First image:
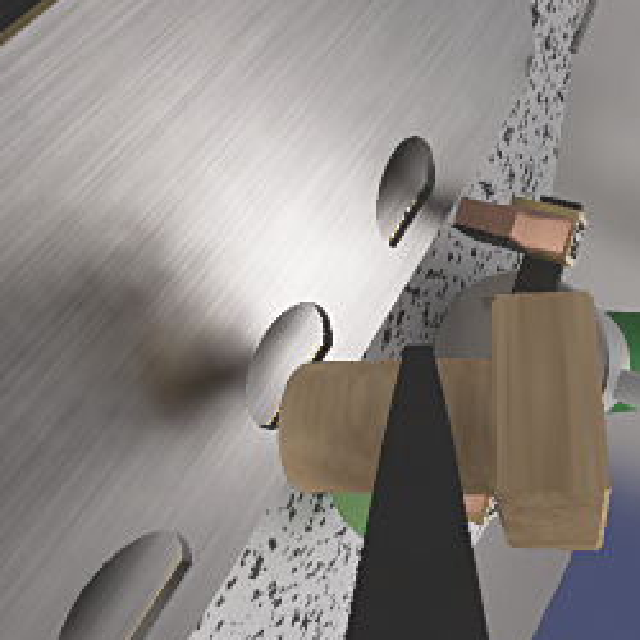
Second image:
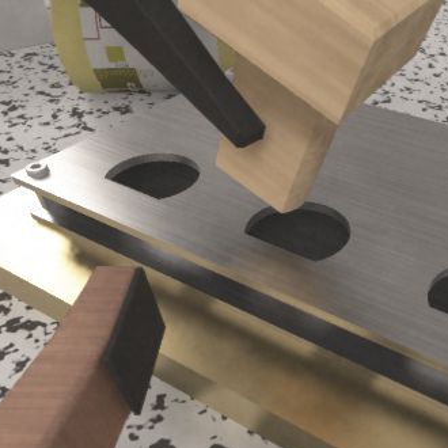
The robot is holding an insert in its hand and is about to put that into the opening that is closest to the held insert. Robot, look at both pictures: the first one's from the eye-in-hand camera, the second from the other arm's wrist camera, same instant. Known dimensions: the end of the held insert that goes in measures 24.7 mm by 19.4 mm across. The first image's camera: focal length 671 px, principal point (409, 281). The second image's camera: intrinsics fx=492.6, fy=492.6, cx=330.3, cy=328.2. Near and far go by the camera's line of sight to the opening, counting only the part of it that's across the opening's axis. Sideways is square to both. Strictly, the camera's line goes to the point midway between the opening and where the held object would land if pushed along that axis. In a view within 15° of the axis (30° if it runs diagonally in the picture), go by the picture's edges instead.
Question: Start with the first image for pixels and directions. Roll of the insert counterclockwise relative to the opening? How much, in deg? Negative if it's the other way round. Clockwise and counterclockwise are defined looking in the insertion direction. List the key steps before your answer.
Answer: Across its tip, its midline runs from (290, 482) to (309, 374)
Matched to the opening, that would run from (289, 481) to (310, 375)
So it's rolled about 2° counterclockwise
Final answer: 2

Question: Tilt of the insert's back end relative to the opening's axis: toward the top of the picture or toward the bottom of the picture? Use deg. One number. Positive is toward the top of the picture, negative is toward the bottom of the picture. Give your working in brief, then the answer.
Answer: Tip at (300, 425)
50 mm back along its center line: (563, 425)
If it were straight, that would be at (543, 533)
The difference has a component of 108.7 px toward the top of the picture
At about 5.97 px/mm, that's 108.7 / 5.97 = 18.2 mm
Its back end leans asin(18.2 / 50) = 21° that way, so its tip points toward the bottom of the picture
Final answer: 21

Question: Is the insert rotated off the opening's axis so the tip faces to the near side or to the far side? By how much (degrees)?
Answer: 9 deg to the near side

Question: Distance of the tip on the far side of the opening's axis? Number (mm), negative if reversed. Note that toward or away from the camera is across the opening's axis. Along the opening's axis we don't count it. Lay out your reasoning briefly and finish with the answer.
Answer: The first image: tip at (300, 425), opening at (292, 365)
The second image: tip at (263, 178), opening at (297, 230)
Let g be the gap along the axis, d the offset away from the first image's camera, and s the offset downward in the first image
s ≈ 10.4 mm
In the first image it looks 5.9 mm out along the axis: 0.83 g + 0.55 d - 0.02 s = 5.9
In the second image it looks 13.3 mm out along the axis: 0.82 g - 0.55 d + 0.17 s = 13.3
Solving: g = 10.7 mm, d = -5.0 mm
Final answer: -5.0

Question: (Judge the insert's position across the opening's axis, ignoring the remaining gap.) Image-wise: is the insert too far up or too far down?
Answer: Too far down

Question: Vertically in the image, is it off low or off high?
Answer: Low

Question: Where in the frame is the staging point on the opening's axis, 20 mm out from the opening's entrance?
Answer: (371, 396)

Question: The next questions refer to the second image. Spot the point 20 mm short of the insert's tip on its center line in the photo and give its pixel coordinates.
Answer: (282, 116)

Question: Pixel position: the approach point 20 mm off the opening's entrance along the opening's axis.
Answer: (295, 159)

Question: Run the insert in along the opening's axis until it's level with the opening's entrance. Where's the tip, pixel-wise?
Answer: (266, 214)

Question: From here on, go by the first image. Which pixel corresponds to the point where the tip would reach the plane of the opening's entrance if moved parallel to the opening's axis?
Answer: (259, 407)

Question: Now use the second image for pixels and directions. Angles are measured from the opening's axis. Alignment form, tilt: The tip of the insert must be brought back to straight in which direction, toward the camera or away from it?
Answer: The tip must be brought back 16° toward the camera.

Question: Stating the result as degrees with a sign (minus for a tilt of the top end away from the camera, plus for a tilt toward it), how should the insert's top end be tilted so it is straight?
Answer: -16°
